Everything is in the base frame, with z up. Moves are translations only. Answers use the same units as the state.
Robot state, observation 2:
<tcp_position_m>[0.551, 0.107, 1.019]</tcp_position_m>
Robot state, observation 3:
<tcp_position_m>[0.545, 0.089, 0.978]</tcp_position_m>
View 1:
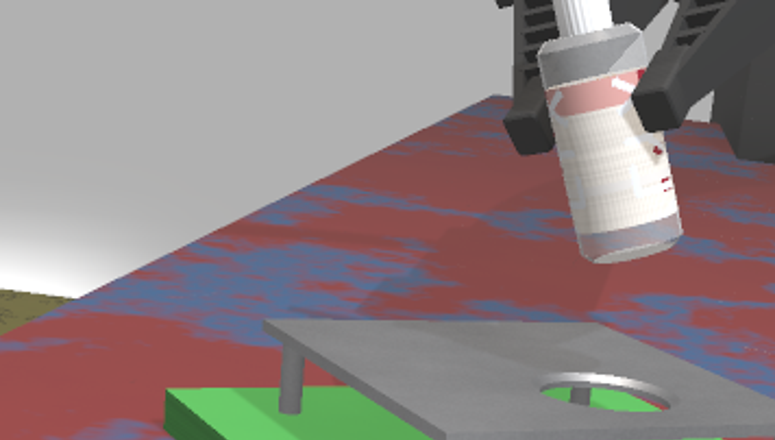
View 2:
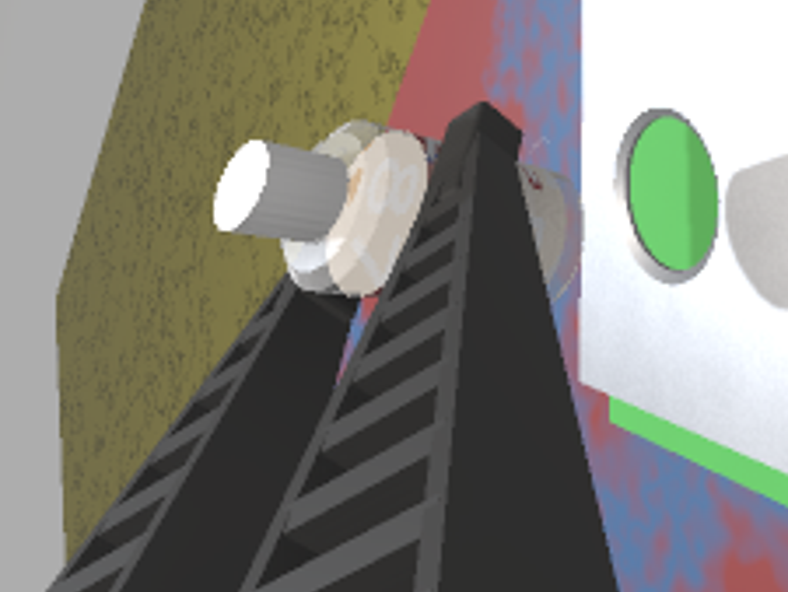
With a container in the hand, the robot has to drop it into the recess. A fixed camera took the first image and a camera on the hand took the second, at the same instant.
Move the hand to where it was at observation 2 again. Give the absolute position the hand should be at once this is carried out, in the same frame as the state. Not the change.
[0.551, 0.107, 1.019]

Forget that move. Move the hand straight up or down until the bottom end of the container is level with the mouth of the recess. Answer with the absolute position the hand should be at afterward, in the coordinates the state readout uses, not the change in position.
[0.545, 0.089, 0.950]
